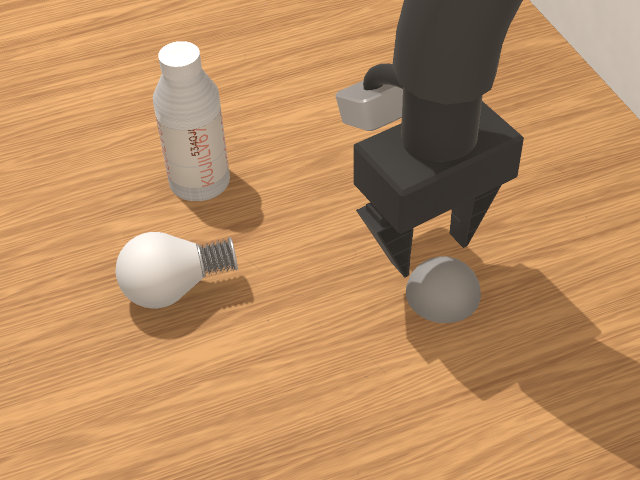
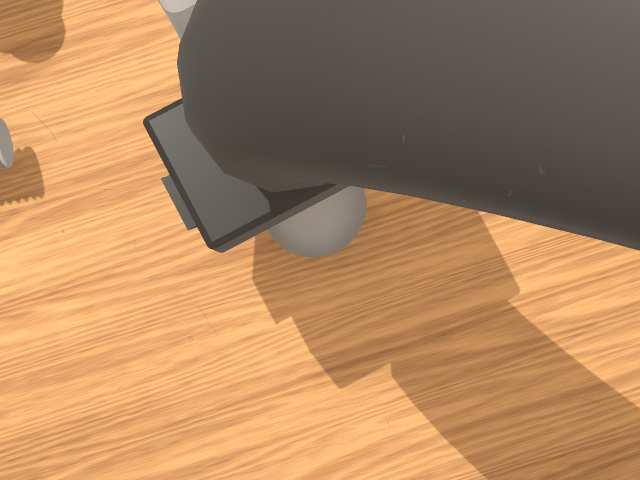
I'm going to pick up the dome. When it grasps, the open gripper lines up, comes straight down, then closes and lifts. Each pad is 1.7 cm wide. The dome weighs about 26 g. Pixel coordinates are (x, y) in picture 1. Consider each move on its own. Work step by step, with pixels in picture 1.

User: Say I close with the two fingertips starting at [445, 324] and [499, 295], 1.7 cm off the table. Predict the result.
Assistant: Way in: clear.
Between the pads: nothing. They close 0.4 cm to the side of it.
Answer: The fingers miss it, and close on air.

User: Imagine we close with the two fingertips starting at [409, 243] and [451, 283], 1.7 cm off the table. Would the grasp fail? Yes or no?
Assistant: Way in: a finger hits the dome at [452, 275].
Answer: Yes
